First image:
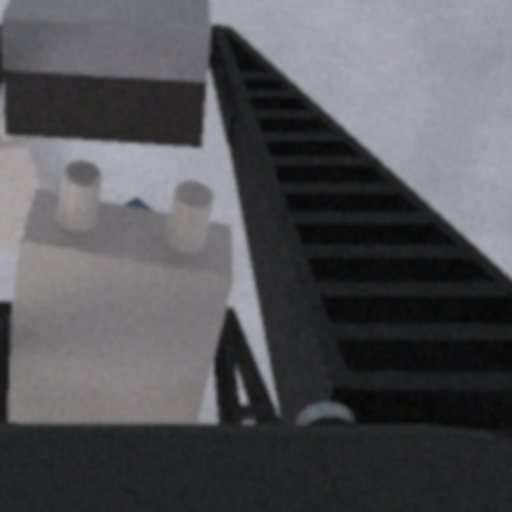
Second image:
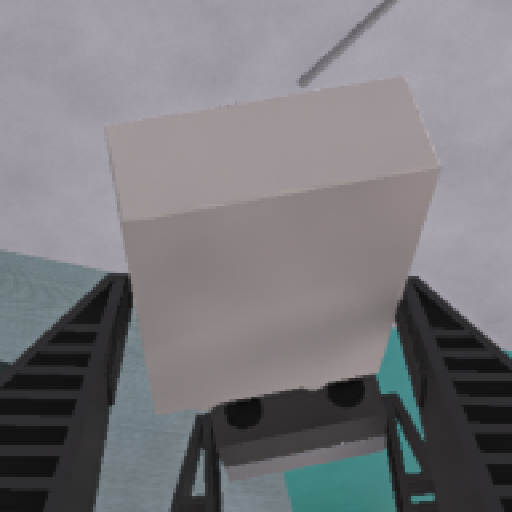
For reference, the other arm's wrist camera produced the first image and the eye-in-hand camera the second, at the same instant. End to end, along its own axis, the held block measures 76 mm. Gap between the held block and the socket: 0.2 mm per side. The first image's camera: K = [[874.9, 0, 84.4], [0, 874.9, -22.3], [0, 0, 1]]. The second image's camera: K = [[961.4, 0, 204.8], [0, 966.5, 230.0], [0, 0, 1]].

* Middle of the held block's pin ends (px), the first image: (138, 181)
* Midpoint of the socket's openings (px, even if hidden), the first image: (105, 119)
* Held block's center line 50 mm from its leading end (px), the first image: (104, 366)
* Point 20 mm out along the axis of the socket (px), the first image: (103, 205)
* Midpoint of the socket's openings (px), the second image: (294, 399)
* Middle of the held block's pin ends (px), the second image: (257, 382)
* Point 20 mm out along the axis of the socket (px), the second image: (287, 360)
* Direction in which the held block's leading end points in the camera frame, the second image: [0.03, 0.53, 0.85]
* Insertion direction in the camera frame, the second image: [0.14, 0.51, 0.85]
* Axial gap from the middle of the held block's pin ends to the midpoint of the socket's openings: 1.33 cm
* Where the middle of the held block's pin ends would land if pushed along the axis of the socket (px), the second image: (263, 407)
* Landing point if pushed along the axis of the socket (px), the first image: (141, 123)
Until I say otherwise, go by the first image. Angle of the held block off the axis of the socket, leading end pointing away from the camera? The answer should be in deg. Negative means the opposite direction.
0
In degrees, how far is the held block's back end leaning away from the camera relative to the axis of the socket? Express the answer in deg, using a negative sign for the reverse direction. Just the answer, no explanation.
0
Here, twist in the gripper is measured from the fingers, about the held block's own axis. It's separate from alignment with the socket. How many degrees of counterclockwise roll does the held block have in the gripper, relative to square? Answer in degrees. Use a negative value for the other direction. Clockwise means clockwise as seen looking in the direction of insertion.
12
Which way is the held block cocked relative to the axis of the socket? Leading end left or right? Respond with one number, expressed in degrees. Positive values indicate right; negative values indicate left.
7
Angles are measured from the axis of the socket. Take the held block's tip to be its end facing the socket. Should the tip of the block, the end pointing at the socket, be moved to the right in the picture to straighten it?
No
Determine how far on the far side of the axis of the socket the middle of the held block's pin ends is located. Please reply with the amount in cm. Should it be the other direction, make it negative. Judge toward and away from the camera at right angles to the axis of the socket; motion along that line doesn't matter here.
-0.06
